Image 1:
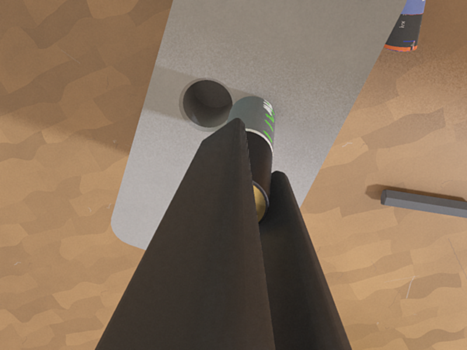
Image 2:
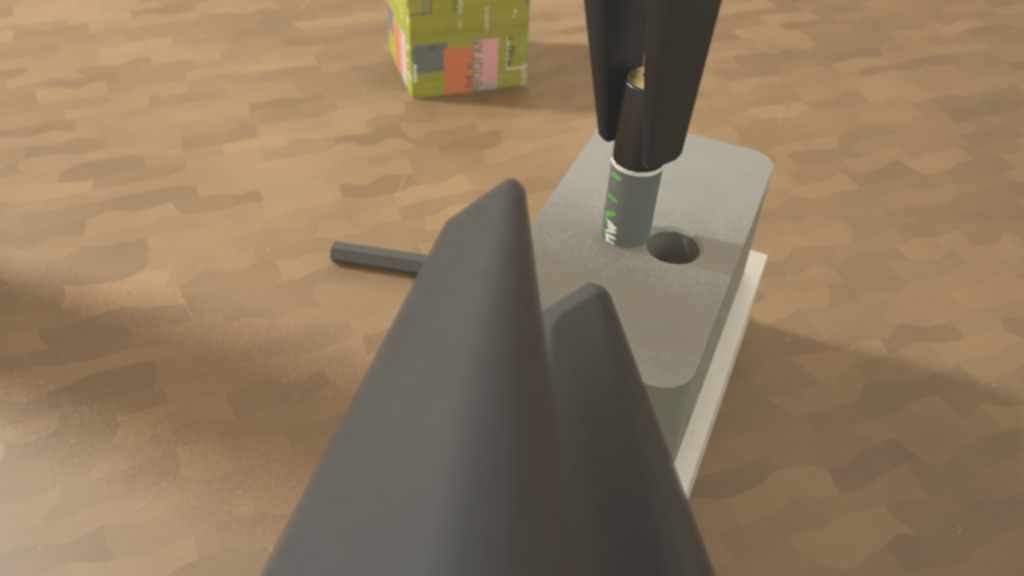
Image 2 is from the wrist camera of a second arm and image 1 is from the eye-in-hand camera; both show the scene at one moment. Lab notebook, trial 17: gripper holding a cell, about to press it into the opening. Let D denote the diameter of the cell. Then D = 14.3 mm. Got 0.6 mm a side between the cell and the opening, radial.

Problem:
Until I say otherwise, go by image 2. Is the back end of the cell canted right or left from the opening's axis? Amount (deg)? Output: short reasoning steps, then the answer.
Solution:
Tip at (625, 233)
30 mm back along its center line: (640, 145)
If it were straight, that would be at (638, 146)
The difference has a component of 1.5 px right
At about 3.72 px/mm, that's 1.5 / 3.72 = 0.4 mm
Its back end leans asin(0.4 / 30) = 1° that way, so its tip points left
So: Right, 1 degree
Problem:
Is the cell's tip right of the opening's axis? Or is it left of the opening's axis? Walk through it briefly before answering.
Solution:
Tip at (625, 233), opening at (673, 244)
Gap along the axis ≈ 0.3 mm
Pushed straight in, it lands at (624, 234)
Its miss has a component of 49.7 px left
Scale that way ≈ 3.47 px/mm
Offset = 49.7 / 3.47 = 14.3 mm
So: Left
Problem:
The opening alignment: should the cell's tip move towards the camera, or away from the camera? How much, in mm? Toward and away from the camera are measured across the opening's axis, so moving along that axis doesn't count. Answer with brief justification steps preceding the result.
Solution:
Image 2: tip at (625, 233), opening at (673, 244)
Image 1: tip at (252, 117), opening at (207, 105)
Let g be the gap along the axis, d the offset away from image 2's camera, and s the offset to the right in image 2
s ≈ -14.3 mm
In image 2 it looks 0.6 mm out along the axis: 0.79 g + 0.61 d + 0.02 s = 0.6
In image 1 it looks -1.8 mm out along the axis: 0.37 g + 0.91 d + 0.2 s = -1.8
Solving: g = 0.3 mm, d = 1.0 mm
So: Towards, 1.0 mm
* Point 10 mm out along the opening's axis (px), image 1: (202, 117)
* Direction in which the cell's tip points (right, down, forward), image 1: [0.10, -0.48, 0.87]
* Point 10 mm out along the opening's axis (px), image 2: (679, 217)
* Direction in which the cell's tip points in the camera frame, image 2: [-0.06, 0.76, 0.65]
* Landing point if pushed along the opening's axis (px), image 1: (252, 117)
